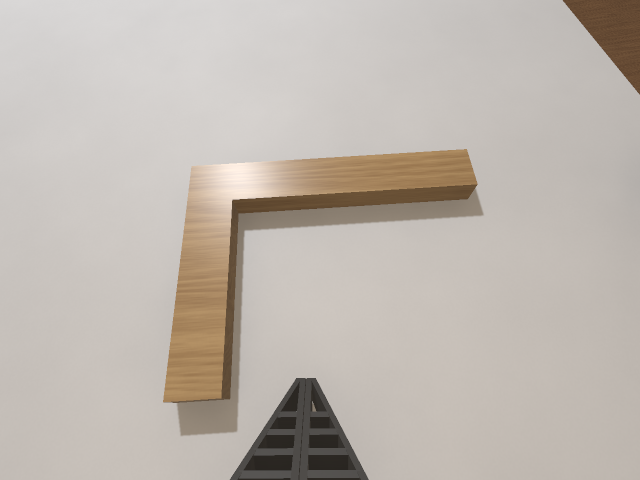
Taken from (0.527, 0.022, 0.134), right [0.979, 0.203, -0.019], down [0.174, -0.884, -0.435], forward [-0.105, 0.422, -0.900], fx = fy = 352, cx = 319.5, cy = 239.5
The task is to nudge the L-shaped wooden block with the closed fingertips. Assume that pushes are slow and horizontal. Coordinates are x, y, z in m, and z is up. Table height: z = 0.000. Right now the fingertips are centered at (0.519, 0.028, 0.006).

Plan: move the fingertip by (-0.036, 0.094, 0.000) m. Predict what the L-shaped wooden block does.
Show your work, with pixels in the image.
The push goes from (306, 387) to (274, 154).
In the image, it goes mostly up.
The center of mass is at (287, 221).
The push's line passes through the center of mass.
Pushing up, through the center of mass, slides it with almost no turn.
Answer: It slides along with almost no turn.
